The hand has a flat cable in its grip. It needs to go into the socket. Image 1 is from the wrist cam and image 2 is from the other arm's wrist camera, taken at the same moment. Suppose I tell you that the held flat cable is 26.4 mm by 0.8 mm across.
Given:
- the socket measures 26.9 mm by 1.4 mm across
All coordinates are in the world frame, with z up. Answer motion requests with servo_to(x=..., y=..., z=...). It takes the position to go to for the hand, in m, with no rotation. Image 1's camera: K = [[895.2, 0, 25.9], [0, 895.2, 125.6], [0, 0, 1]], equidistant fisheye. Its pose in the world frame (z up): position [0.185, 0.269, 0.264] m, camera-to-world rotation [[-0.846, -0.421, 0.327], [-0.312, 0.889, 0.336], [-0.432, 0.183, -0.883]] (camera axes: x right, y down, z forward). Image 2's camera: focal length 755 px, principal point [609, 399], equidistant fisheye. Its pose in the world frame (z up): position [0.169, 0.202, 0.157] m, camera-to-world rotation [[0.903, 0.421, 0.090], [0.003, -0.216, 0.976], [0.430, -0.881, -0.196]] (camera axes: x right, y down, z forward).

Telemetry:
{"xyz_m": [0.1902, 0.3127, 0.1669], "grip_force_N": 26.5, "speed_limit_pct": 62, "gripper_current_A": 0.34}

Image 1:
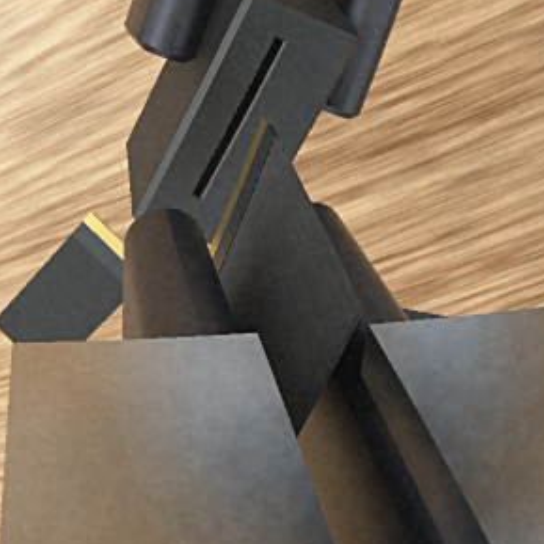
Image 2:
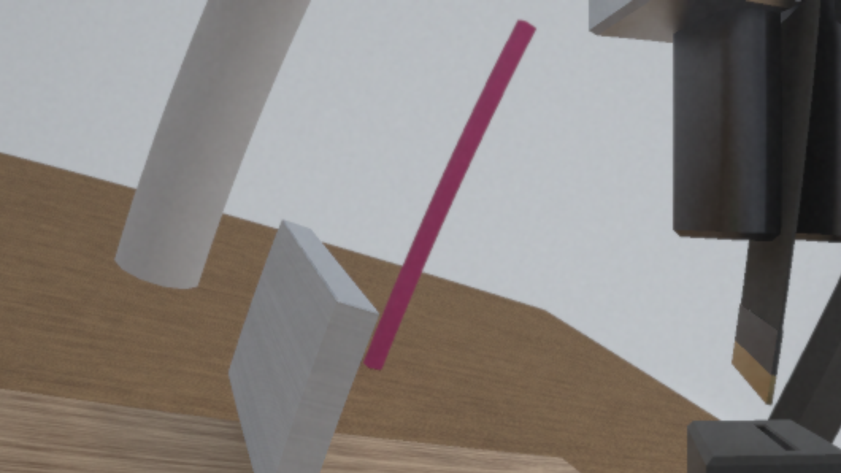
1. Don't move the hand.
servo_to(x=0.1902, y=0.3127, z=0.1669)
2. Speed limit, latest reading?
62%
